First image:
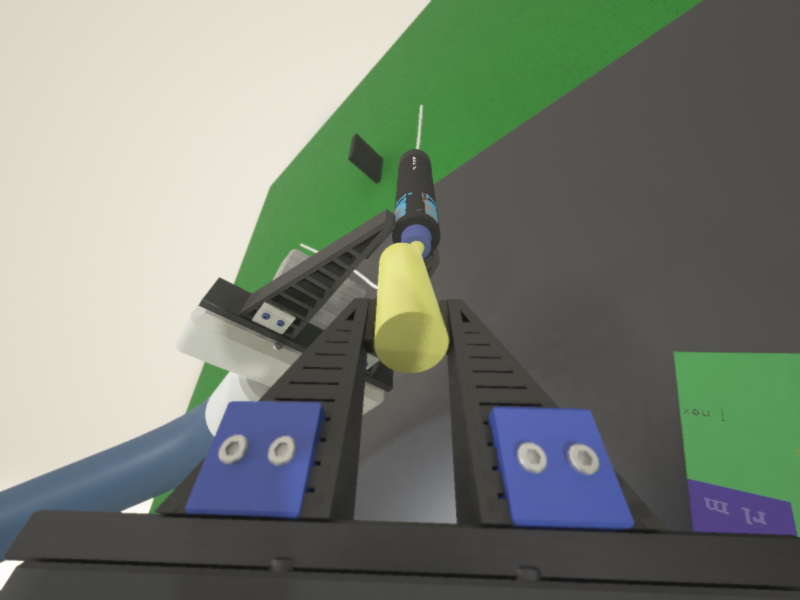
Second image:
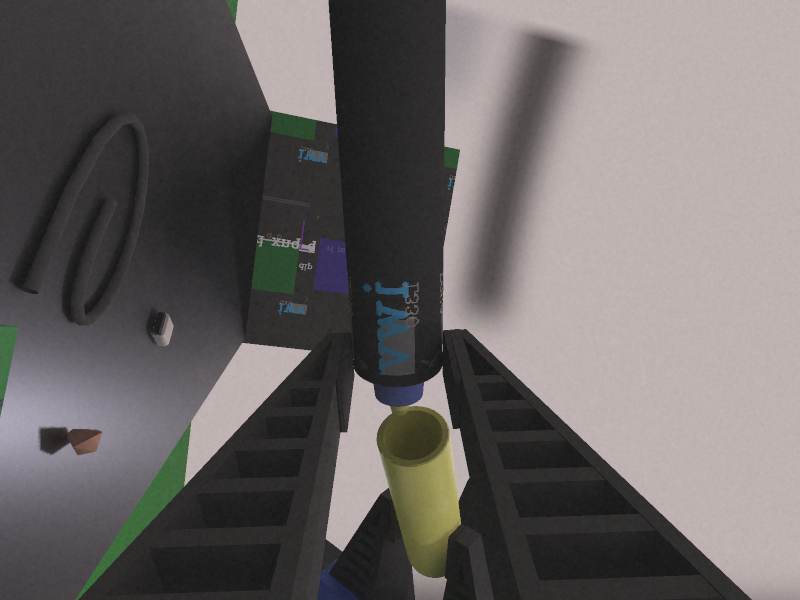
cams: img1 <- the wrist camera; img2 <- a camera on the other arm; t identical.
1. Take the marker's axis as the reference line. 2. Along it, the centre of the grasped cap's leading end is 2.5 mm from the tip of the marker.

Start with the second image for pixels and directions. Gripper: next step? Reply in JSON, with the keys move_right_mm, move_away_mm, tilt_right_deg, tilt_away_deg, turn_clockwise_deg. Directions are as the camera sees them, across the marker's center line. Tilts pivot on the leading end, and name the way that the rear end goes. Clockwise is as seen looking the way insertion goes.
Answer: {"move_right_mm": -3.0, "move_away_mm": 5.8, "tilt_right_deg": -7, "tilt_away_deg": -15, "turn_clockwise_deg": 0}
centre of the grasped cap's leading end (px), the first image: [401, 263]
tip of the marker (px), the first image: [416, 255]
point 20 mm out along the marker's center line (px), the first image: [417, 287]
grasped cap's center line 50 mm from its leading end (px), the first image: [410, 332]
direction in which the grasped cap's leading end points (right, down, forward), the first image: [-0.04, -0.45, 0.89]
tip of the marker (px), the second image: [399, 410]
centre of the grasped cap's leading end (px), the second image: [412, 433]
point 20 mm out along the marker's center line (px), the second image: [401, 475]
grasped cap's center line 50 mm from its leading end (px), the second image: [433, 539]
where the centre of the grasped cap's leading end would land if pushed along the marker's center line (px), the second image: [412, 425]
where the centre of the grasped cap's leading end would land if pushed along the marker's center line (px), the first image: [401, 260]
